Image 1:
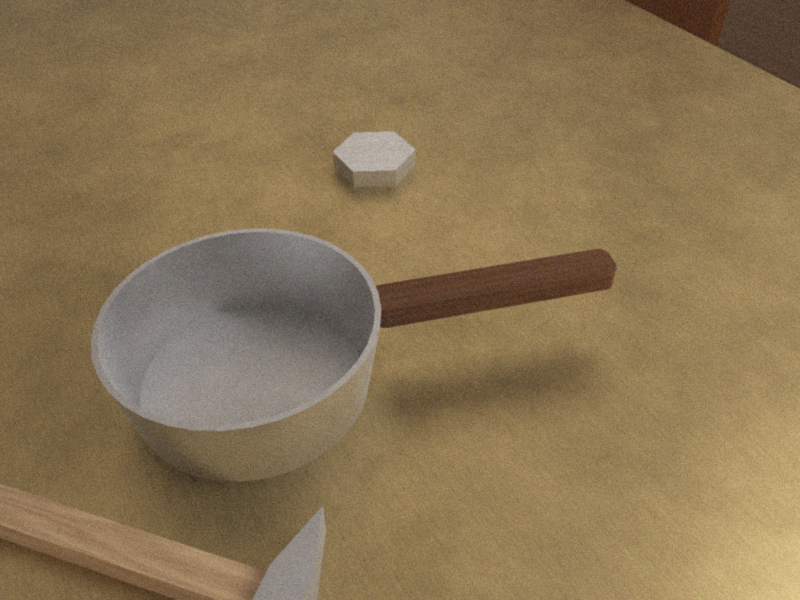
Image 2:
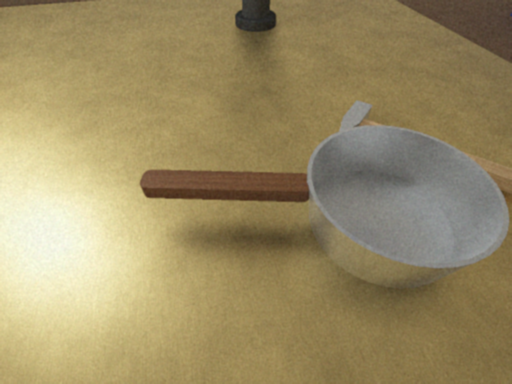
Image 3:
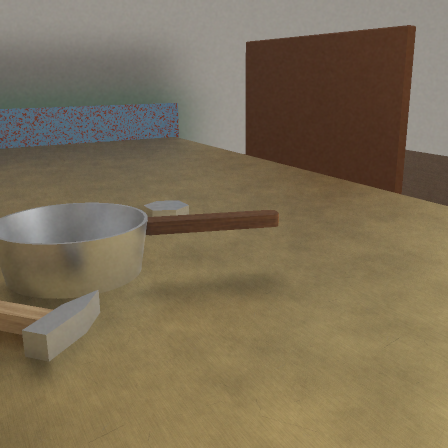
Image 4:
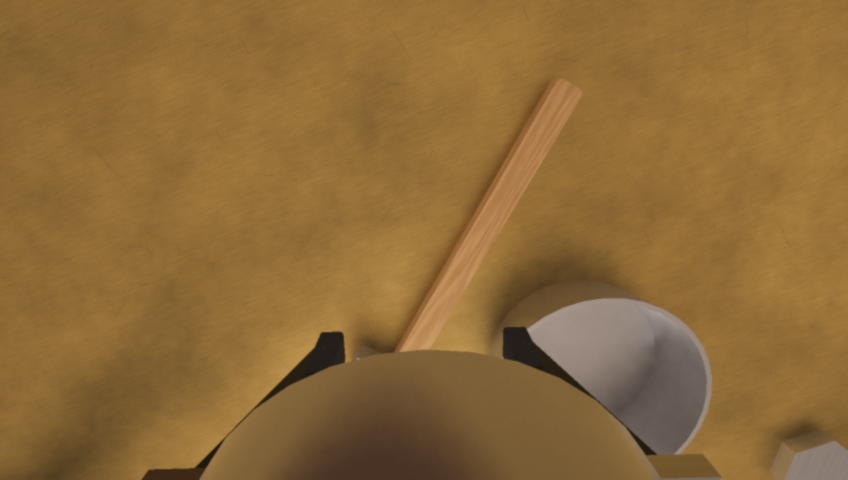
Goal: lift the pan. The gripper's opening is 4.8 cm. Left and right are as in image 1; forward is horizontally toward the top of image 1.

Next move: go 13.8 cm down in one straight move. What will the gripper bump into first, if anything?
Nothing
